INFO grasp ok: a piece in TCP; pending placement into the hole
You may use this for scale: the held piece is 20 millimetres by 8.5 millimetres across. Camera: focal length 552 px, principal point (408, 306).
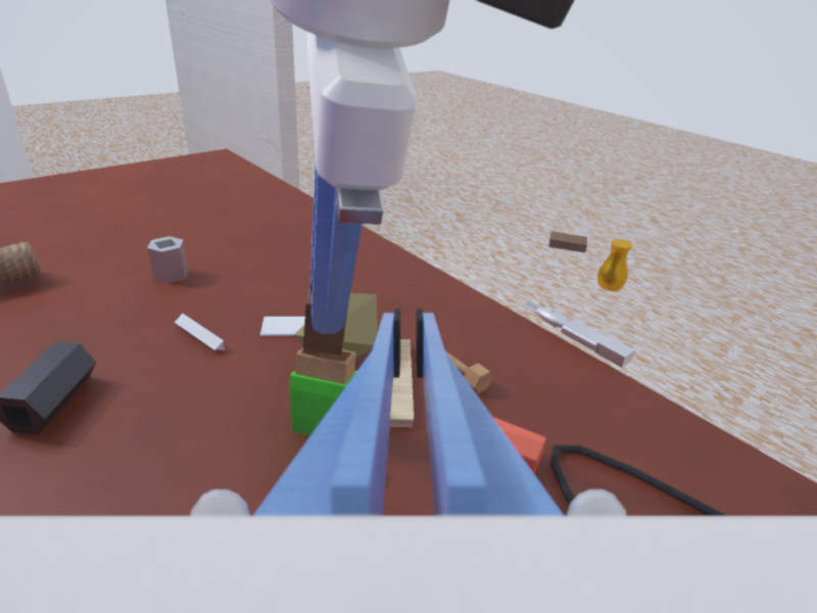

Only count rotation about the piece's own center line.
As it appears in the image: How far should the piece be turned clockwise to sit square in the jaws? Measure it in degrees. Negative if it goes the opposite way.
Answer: -12
